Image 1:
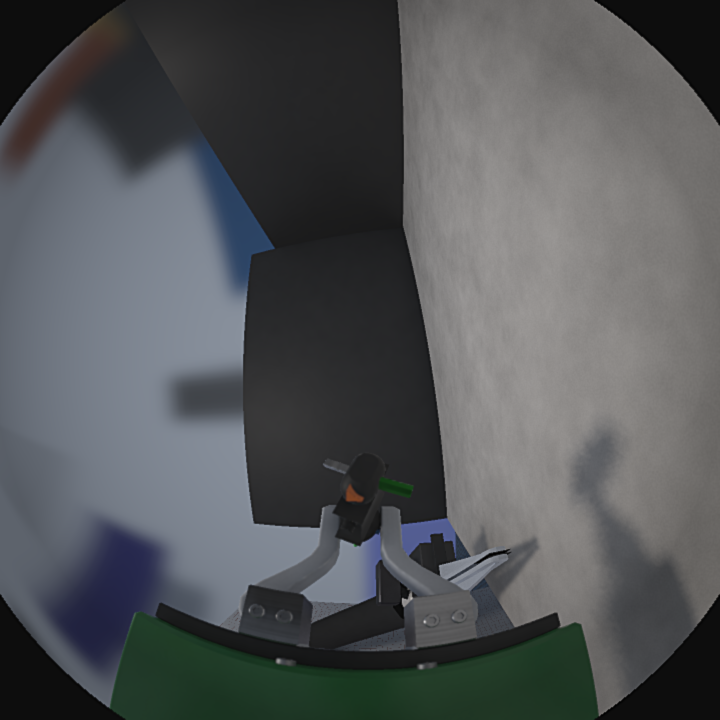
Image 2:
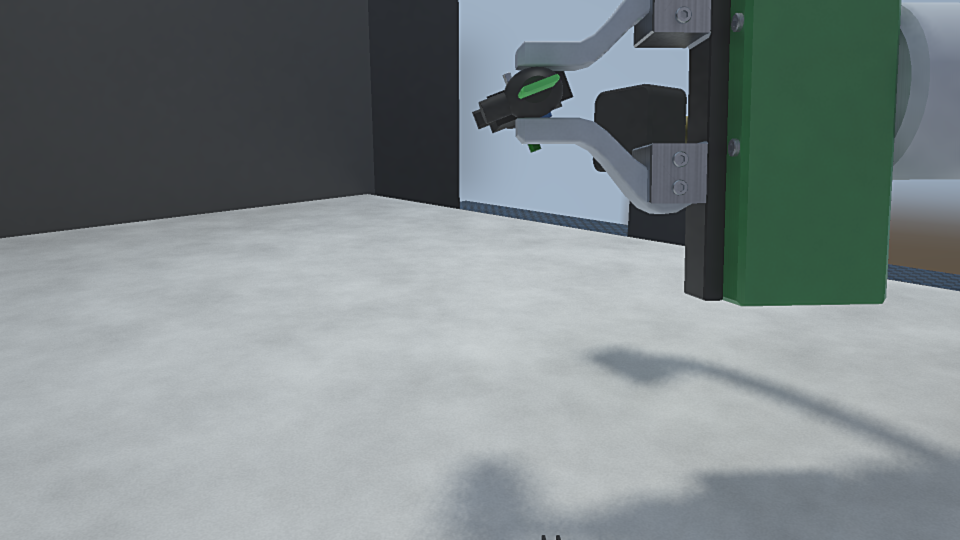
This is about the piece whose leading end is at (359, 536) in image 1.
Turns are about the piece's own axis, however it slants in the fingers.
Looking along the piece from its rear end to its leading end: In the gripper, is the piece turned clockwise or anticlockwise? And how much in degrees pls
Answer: 21° clockwise

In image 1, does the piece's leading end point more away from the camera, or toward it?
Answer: Away

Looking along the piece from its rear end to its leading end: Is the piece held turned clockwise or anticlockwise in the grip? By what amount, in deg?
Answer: 21° clockwise

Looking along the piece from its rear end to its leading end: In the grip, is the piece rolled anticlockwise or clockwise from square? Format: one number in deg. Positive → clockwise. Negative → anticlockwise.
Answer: 21
